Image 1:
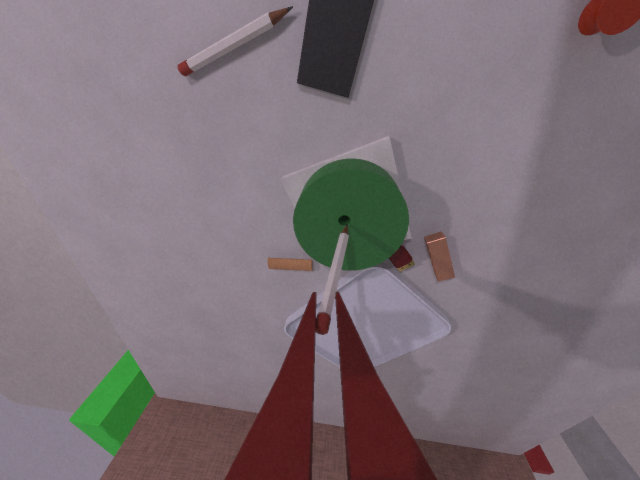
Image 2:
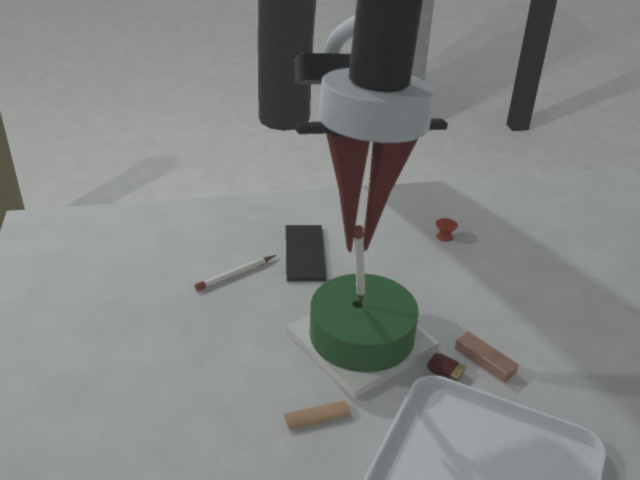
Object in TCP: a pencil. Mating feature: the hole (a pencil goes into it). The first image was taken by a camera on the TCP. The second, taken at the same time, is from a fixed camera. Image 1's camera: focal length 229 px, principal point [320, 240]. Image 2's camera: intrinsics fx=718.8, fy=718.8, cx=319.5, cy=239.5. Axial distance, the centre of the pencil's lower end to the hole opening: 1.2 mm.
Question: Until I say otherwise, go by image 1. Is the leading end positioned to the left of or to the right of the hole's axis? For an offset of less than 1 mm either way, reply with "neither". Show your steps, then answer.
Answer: Leading end at [347, 224], hole at [344, 221]
Gap along the axis ≈ 1.2 mm
Pushed straight in, it lands at [347, 223]
Its miss has a component of 2.7 px to the right
Scale that way ≈ 1.18 px/mm
Offset = 2.7 / 1.18 = 2.3 mm
=> Right

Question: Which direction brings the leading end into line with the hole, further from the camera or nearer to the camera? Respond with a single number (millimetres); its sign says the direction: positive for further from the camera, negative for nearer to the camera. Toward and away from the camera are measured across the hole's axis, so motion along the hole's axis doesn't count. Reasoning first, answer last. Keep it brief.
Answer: Image 1: leading end at [347, 224], hole at [344, 221]
Image 2: leading end at [361, 304], hole at [357, 303]
Let g be the gap along the axis, d the offset away from image 1's camera, and s the offset to the right in image 1
s ≈ 2.3 mm
In image 1 it looks 2.6 mm out along the axis: 0.47 g + 0.88 d - 0.01 s = 2.6
In image 2 it looks 0.1 mm out along the axis: 0.76 g - 0.59 d + 0.27 s = 0.1
Solving: g = 1.2 mm, d = 2.4 mm
=> -2.4

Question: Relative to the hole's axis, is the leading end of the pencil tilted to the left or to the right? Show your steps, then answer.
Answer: Leading end at [347, 224]
50 mm back along its center line: [336, 266]
If it were straight, that would be at [347, 260]
The difference has a component of 10.8 px to the left
At about 1.48 px/mm, that's 10.8 / 1.48 = 7.3 mm
Its rear end leans asin(7.3 / 50) = 8° that way, so its leading end points to the right
=> Right

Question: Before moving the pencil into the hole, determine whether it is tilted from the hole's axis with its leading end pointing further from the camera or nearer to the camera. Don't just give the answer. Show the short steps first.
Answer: Leading end at [347, 224]
50 mm back along its center line: [336, 266]
If it were straight, that would be at [347, 260]
The difference has a component of 7.7 px further from the camera
At about 1.16 px/mm, that's 7.7 / 1.16 = 6.6 mm
Its rear end leans asin(6.6 / 50) = 8° that way, so its leading end points nearer to the camera
=> Nearer

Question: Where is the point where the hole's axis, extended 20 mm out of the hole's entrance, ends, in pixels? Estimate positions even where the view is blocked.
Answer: [344, 233]

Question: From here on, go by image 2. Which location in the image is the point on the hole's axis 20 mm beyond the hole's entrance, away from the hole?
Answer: [359, 286]

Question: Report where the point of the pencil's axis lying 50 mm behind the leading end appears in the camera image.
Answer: [359, 267]

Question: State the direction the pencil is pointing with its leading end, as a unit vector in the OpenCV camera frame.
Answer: [0.07, 0.70, 0.71]

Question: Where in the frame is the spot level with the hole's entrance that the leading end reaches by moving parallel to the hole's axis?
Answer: [361, 305]

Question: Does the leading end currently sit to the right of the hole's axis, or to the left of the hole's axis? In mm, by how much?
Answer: Right, 3.1 mm

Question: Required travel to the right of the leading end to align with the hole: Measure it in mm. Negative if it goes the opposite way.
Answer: -3.1
